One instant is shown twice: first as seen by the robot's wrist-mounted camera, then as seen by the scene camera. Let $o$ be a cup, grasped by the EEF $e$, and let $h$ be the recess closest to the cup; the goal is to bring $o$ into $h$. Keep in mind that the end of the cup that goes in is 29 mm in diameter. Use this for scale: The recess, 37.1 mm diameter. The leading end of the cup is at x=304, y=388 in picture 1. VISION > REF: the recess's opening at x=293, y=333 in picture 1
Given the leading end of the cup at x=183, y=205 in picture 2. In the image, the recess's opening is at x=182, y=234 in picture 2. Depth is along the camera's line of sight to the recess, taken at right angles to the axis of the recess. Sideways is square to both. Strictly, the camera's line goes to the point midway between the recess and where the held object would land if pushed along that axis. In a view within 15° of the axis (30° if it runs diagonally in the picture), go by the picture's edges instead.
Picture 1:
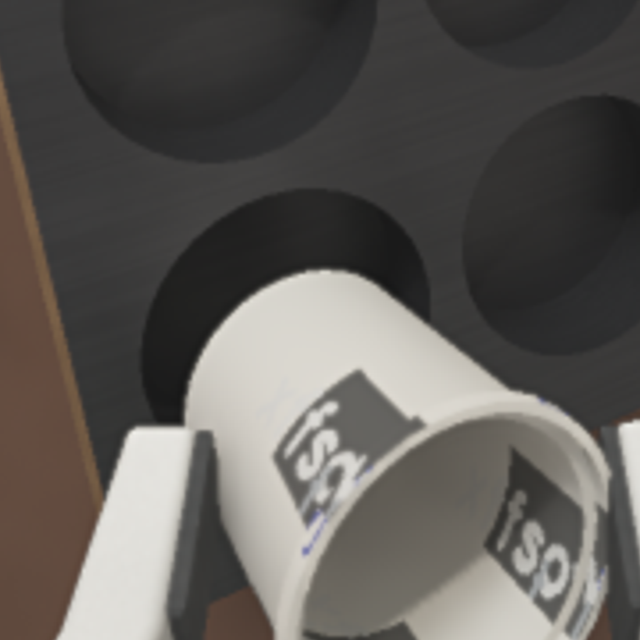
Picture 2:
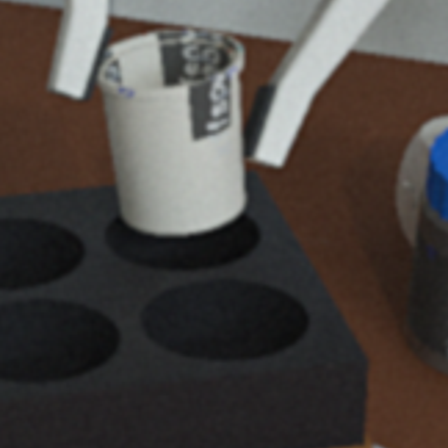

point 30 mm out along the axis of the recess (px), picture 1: x=379, y=472
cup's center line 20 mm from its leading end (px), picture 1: x=378, y=481
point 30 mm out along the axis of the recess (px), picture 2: x=182, y=117
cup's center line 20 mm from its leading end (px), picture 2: x=174, y=128
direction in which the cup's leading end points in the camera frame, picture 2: [0.14, 0.85, 0.50]
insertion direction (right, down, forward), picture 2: [0.04, 0.86, 0.51]
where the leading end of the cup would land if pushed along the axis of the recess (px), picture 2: x=182, y=226
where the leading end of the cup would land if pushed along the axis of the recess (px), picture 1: x=291, y=367
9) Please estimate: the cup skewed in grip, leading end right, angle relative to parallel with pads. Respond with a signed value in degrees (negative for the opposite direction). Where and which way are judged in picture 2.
28
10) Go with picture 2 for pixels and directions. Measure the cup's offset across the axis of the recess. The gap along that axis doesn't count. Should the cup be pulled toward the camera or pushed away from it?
pulled
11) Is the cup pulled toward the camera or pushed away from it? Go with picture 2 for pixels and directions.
pushed
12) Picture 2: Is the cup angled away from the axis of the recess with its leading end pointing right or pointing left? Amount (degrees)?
6° right
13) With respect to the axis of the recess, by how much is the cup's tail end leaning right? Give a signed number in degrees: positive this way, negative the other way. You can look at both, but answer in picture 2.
-6
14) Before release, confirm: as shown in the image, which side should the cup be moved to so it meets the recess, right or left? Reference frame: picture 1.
Right
